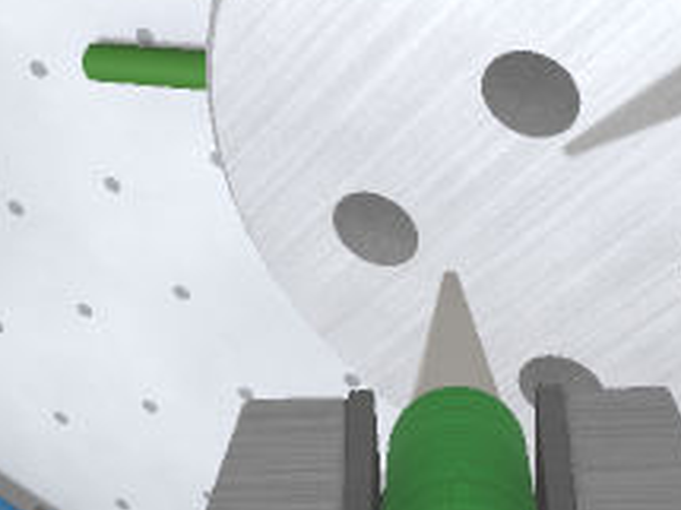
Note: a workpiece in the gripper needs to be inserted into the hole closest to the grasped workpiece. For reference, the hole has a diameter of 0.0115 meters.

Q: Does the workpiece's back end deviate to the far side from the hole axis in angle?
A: No
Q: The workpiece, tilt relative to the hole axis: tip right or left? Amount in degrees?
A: Left, 7 deg
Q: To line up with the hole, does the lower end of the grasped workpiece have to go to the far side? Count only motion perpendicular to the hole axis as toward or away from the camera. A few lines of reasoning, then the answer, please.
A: Tip at (450, 278), hole at (530, 94)
Gap along the axis ≈ 27.2 mm
Pushed straight in, it lands at (531, 128)
Its miss has a component of 29.2 px to the far side
Scale that way ≈ 7.02 px/mm
Offset = 29.2 / 7.02 = 4.2 mm
So: No
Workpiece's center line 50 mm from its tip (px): (456, 445)
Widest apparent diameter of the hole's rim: 103 px
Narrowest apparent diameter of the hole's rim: 81 px
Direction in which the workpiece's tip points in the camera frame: [0.04, -0.16, 0.99]
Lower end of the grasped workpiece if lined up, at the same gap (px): (447, 242)
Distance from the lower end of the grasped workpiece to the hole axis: 4.6 mm
